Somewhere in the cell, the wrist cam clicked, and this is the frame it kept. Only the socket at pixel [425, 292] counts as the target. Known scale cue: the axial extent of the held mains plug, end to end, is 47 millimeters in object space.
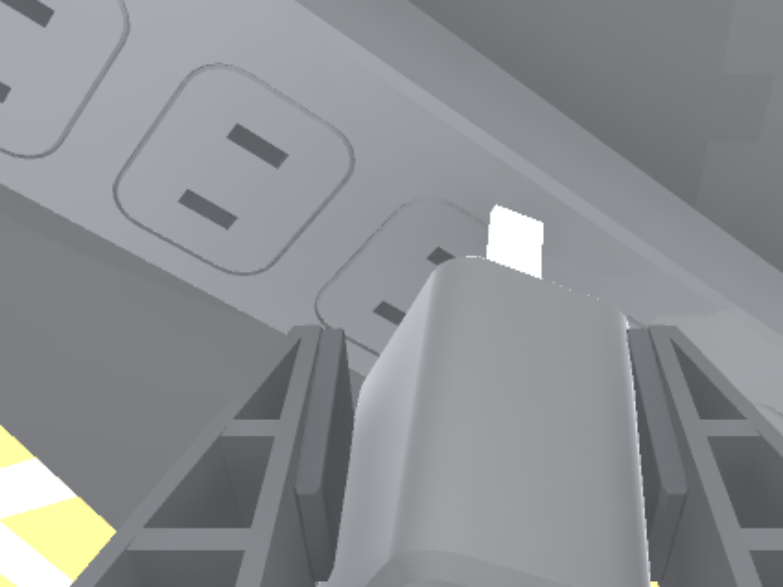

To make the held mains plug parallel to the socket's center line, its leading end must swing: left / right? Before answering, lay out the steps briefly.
Leading end at [495, 247]
30 mm back along its center line: [477, 467]
If it were straight, that would be at [504, 447]
The difference has a component of 26.0 px left
At about 10.25 px/mm, that's 26.0 / 10.25 = 2.5 mm
Its rear end leans asin(2.5 / 30) = 5° that way, so its leading end points right
Final answer: left
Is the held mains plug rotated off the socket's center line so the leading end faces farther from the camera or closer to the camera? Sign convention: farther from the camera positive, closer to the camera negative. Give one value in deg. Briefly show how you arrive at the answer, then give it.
If it were straight, the held mains plug would be seen about 40° from end-on
It's seen about 46° from end-on
Its rear end leans 46 - 40 = 6° farther from the camera, so its leading end points closer to the camera
Final answer: -6
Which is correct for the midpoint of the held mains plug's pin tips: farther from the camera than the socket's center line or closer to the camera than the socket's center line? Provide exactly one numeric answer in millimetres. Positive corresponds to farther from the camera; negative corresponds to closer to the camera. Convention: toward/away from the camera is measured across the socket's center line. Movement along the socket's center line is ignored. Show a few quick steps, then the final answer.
Leading end at [495, 247], socket at [425, 292]
Gap along the axis ≈ 4.8 mm
Pushed straight in, it lands at [493, 224]
Its miss has a component of 69.2 px closer to the camera
Scale that way ≈ 5.62 px/mm
Offset = 69.2 / 5.62 = 12.3 mm
Final answer: -12.3
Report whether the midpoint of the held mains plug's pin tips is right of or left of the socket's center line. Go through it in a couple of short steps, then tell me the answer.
Leading end at [495, 247], socket at [425, 292]
Gap along the axis ≈ 4.8 mm
Pushed straight in, it lands at [493, 224]
Its miss has a component of 67.4 px right
Scale that way ≈ 7.32 px/mm
Offset = 67.4 / 7.32 = 9.2 mm
Final answer: right
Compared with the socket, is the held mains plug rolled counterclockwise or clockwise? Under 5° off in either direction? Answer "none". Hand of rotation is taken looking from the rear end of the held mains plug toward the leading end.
counterclockwise
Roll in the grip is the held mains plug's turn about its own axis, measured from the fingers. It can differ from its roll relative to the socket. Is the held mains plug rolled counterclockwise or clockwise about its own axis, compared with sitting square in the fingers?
clockwise
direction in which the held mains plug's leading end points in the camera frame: [0.10, -0.63, 0.77]
